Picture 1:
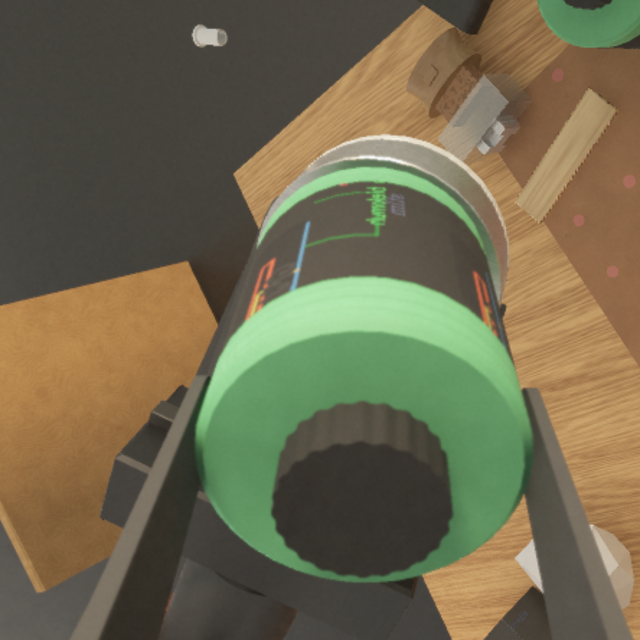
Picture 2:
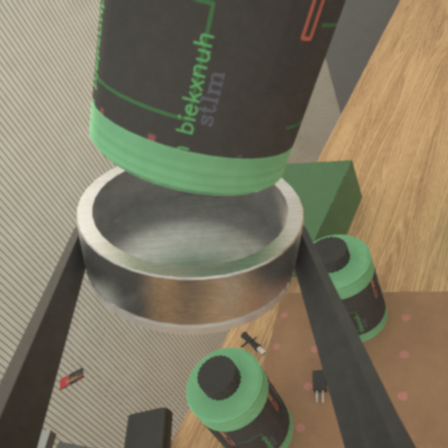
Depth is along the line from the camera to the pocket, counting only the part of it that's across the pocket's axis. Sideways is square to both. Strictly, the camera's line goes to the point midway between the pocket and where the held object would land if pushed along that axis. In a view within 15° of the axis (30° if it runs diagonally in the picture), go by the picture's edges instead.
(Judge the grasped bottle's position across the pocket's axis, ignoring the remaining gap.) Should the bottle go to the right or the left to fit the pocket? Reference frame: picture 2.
It should go to the right.
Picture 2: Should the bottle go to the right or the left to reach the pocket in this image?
The right
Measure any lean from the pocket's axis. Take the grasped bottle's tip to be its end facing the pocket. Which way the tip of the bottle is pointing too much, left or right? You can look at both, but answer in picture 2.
It points too much to the left.
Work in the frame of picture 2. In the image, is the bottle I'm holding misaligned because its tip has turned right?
No
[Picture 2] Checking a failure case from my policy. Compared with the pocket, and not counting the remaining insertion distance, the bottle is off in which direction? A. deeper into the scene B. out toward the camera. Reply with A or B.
A
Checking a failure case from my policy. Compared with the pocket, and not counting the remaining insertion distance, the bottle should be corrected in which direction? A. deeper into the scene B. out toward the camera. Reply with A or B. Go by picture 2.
B
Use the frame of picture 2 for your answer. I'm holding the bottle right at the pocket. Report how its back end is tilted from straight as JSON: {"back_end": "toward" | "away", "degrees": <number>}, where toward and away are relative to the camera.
{"back_end": "away", "degrees": 4.0}
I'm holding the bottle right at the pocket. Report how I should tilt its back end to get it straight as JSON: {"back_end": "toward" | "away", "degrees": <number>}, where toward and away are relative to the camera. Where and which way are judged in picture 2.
{"back_end": "toward", "degrees": 4.0}
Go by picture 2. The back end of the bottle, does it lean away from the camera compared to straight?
Yes
